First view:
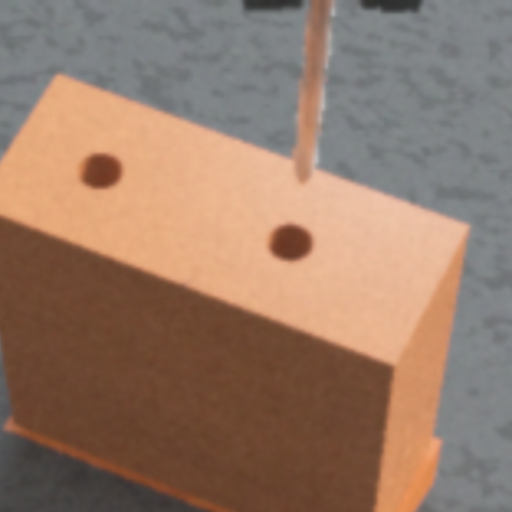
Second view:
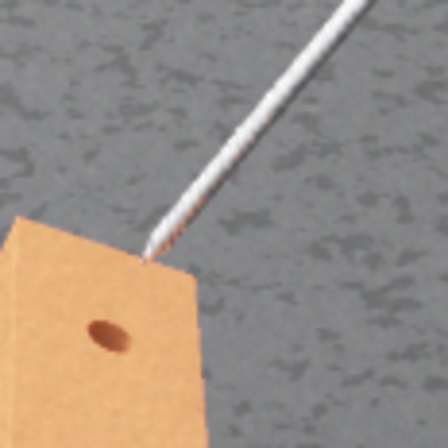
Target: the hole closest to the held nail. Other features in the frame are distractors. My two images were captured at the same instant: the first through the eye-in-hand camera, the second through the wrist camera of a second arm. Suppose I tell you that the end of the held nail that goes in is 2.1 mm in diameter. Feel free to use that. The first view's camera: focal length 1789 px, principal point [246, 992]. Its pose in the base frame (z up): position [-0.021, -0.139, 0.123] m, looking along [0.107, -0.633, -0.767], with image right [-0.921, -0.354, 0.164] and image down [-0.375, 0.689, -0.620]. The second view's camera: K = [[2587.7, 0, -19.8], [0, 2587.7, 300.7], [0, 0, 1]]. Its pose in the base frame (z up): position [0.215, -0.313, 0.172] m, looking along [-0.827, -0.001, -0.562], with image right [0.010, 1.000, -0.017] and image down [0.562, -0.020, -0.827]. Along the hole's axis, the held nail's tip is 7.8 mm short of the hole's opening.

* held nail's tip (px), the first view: [302, 184]
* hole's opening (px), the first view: [290, 242]
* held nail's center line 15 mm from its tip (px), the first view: [311, 99]
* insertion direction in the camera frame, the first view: [-0.01, 0.32, 0.95]
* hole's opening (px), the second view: [110, 336]
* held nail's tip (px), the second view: [141, 264]
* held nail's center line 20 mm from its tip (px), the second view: [282, 96]
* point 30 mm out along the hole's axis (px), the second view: [245, 68]
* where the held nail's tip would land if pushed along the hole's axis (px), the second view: [108, 330]
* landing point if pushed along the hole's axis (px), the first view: [299, 244]
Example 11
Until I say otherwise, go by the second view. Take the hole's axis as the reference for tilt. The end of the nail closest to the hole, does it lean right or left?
It leans left.
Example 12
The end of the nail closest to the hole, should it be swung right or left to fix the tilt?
It should be swung right.
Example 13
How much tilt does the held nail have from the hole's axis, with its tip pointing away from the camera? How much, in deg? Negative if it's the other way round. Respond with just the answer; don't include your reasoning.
-12
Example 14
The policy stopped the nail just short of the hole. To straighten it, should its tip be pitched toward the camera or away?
Its tip should be pitched away from the camera.
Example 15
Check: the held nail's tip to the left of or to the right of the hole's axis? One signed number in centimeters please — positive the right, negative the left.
-0.04
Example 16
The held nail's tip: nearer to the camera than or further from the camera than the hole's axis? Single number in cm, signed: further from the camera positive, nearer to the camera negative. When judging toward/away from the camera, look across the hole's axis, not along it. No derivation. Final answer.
0.08
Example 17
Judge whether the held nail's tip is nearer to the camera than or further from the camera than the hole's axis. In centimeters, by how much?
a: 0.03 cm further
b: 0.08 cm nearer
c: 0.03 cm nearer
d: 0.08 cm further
d
